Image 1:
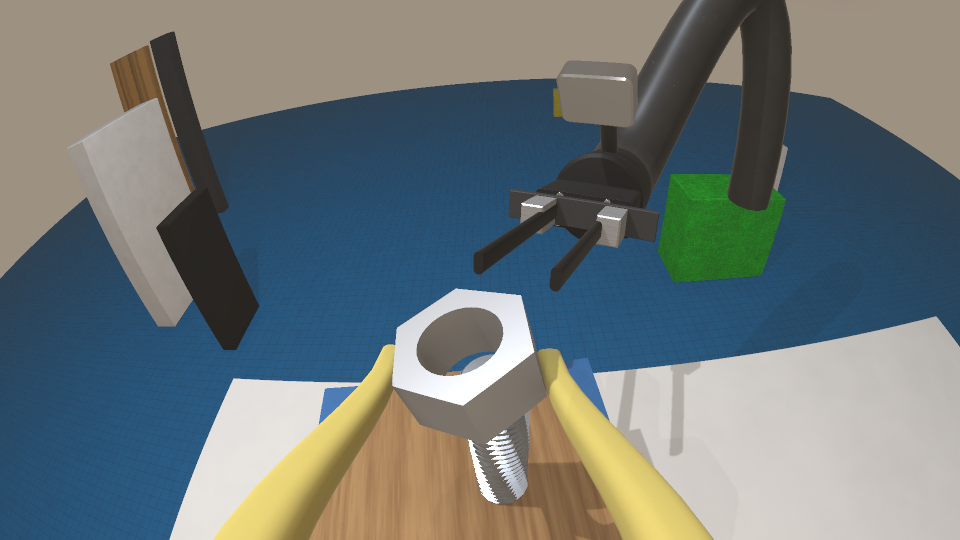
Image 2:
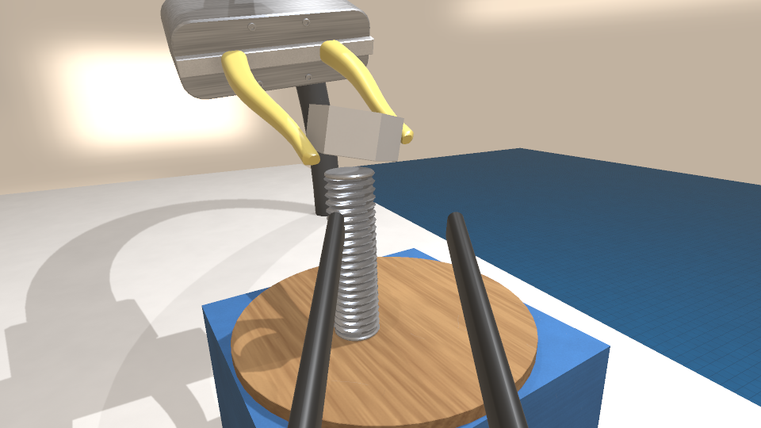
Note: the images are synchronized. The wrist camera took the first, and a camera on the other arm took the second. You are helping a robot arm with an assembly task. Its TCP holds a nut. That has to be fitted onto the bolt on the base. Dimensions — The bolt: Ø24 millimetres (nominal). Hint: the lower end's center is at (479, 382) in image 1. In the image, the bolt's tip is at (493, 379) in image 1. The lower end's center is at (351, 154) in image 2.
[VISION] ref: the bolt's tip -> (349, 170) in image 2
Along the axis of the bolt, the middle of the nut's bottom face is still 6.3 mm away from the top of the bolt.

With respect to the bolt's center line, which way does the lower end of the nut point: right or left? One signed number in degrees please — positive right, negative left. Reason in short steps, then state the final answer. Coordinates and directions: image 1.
Lower end at (479, 382)
20 mm back along its center line: (459, 340)
If it were straight, that would be at (473, 338)
The difference has a component of 14.3 px left
At about 3.66 px/mm, that's 14.3 / 3.66 = 3.9 mm
Its back end leans asin(3.9 / 20) = 11° that way, so its lower end points right
So: 11
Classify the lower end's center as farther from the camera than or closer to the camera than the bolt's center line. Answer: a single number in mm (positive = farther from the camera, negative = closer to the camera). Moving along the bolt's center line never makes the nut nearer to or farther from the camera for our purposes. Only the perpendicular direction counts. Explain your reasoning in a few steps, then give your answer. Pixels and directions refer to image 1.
Image 1: lower end at (479, 382), bolt at (493, 379)
Image 2: lower end at (351, 154), bolt at (349, 170)
Let g be the gap along the axis, d the offset away from image 1's camera, and s the offset to the right in image 1
s ≈ -4.4 mm
In image 1 it looks -0.7 mm out along the axis: 0.62 g + 0.79 d + 0.02 s = -0.7
In image 2 it looks 7.5 mm out along the axis: 0.98 g - 0.17 d - 0.08 s = 7.5
Solving: g = 6.3 mm, d = -5.7 mm
So: -5.7
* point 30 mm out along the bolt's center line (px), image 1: (486, 312)
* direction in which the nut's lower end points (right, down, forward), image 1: [0.27, 0.76, 0.59]
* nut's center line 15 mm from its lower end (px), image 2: (355, 122)
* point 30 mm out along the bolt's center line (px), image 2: (345, 103)
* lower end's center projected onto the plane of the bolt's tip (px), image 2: (352, 168)
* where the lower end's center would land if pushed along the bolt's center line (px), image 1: (481, 394)
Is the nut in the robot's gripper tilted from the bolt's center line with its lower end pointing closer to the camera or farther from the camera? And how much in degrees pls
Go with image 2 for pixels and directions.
5° closer
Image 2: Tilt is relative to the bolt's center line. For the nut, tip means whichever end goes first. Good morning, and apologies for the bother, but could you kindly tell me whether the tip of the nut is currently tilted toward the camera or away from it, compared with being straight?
Toward
